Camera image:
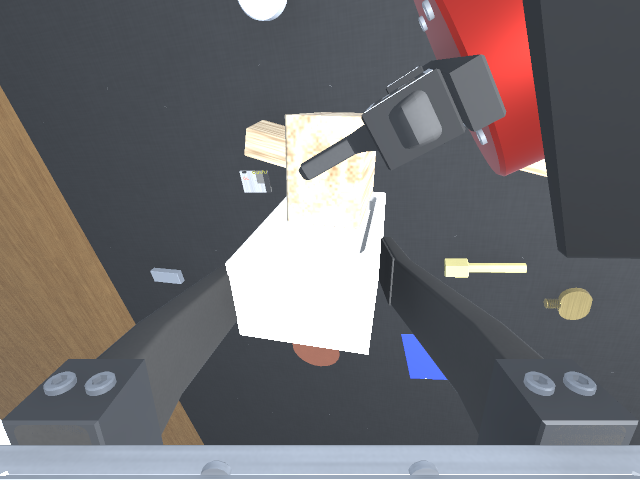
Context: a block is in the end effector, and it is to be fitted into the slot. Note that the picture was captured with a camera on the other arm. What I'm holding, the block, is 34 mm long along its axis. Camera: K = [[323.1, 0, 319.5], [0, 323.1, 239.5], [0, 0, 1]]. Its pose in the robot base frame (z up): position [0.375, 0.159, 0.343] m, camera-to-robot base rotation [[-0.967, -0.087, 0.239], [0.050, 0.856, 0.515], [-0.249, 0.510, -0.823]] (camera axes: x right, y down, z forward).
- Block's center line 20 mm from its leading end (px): [338, 153]
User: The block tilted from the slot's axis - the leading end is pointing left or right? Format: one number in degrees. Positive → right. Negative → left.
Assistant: -3
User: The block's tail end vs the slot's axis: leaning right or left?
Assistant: Right
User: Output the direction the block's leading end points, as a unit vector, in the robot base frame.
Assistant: [0.03, 0.99, 0.16]
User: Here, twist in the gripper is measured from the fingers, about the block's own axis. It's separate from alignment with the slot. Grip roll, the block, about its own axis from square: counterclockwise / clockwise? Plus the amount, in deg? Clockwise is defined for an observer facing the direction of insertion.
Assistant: 0°
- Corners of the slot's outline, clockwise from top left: [317, 193], [373, 196], [358, 253], [280, 246]
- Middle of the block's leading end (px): [336, 203]
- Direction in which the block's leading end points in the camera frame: [-0.02, 0.92, 0.39]
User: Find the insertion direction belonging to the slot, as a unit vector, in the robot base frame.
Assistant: [0.00, 1.00, 0.05]
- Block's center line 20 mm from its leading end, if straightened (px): [336, 154]
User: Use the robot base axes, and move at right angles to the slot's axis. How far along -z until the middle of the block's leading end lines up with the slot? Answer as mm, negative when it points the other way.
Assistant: 9.9
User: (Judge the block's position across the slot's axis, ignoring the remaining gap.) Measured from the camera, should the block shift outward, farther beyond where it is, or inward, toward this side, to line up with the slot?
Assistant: Outward
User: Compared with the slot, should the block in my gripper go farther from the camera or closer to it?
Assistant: It should go farther from the camera.
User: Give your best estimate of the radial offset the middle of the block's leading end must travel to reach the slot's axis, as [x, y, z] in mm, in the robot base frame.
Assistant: [3.6, 0.5, -9.9]
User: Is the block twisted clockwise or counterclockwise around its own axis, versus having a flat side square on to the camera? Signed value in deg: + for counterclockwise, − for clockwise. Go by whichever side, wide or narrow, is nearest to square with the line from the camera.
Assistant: -10
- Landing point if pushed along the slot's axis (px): [337, 227]
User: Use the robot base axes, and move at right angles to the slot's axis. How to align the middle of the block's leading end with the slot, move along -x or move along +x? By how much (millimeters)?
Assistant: 3.6 mm +x
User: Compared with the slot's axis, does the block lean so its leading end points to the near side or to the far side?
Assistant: Near side
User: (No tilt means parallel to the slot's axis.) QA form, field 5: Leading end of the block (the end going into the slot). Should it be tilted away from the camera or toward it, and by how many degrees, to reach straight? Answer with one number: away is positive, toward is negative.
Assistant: 6°
